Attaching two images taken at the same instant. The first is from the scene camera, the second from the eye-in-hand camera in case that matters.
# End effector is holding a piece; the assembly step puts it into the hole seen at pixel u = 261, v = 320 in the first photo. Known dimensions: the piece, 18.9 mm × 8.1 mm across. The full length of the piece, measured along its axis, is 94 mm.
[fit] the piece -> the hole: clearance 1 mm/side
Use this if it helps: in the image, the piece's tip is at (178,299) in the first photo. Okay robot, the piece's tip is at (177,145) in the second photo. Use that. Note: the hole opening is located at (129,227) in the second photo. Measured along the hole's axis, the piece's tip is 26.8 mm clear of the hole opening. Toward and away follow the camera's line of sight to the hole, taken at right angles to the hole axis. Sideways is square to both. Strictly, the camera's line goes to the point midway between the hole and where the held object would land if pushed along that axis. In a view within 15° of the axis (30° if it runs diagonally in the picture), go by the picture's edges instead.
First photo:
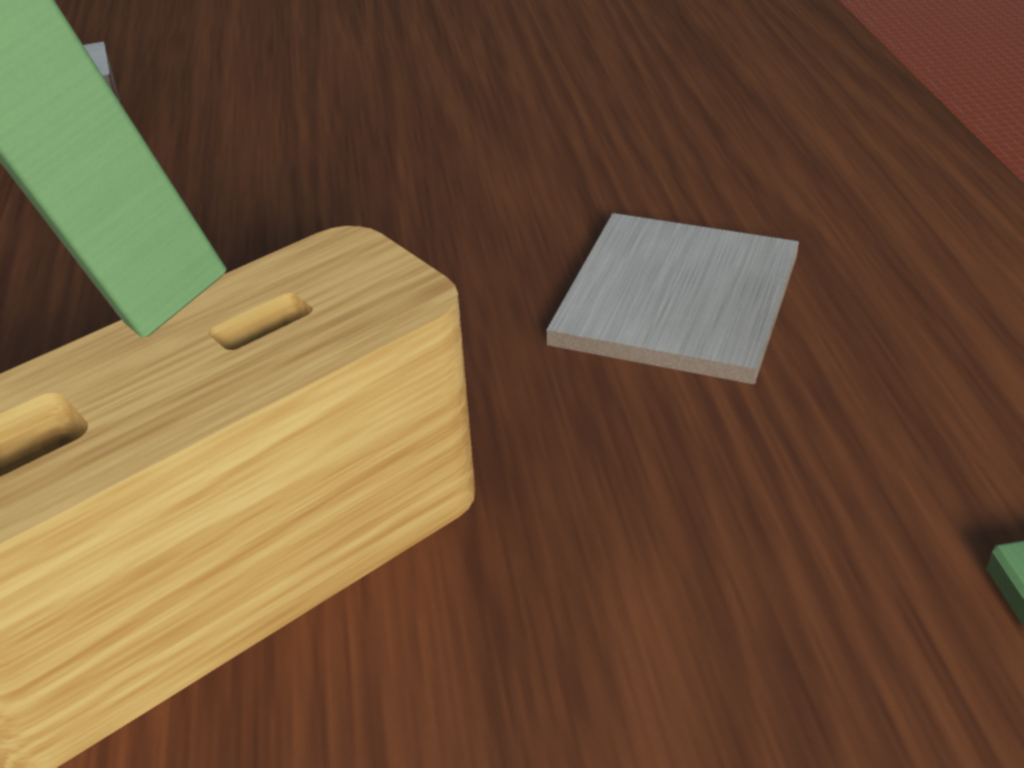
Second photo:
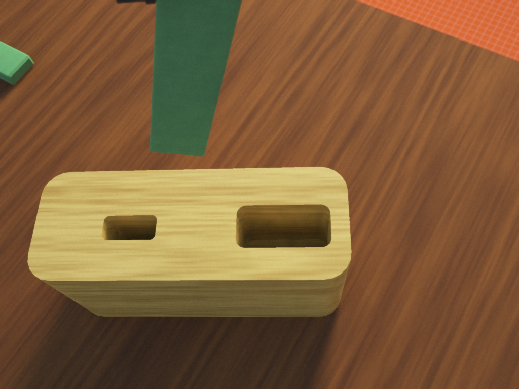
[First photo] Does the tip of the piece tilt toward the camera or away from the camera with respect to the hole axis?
away

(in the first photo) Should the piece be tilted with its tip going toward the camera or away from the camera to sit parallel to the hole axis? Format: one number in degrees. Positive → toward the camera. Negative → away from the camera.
5

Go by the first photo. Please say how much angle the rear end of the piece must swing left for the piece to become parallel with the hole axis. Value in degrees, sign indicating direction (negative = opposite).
-16

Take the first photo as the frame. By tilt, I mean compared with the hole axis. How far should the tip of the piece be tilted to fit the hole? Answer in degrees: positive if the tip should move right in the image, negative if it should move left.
-16°

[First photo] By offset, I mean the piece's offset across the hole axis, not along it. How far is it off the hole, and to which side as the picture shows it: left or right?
14.0 mm to the left

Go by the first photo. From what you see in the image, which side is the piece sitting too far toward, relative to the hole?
The left

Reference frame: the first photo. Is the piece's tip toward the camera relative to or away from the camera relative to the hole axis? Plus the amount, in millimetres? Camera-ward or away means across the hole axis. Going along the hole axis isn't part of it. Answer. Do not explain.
toward, 26.8 mm

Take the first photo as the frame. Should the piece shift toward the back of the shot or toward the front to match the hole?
Toward the back
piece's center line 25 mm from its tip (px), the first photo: (103,192)
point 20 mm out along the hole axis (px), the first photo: (243,239)
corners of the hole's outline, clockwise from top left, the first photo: (204,330), (291,290), (316,310), (229,352)
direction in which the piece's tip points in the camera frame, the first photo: [0.27, 0.62, 0.73]
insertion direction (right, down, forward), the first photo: [0.04, 0.77, 0.63]
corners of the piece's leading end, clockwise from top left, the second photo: (154,136), (201,140), (200,155), (153,150)
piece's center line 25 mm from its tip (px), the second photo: (183,105)
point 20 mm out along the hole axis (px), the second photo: (111,205)
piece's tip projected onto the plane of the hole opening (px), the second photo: (192,180)
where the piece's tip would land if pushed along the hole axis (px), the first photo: (209,415)
